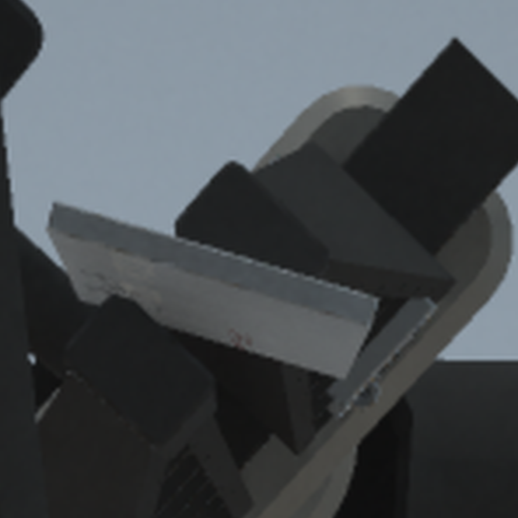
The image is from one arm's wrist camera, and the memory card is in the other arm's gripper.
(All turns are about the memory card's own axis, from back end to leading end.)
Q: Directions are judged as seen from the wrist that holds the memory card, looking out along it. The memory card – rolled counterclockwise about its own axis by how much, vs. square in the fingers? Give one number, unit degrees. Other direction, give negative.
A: -26.2

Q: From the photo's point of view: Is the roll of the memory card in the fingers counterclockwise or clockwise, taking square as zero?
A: counterclockwise
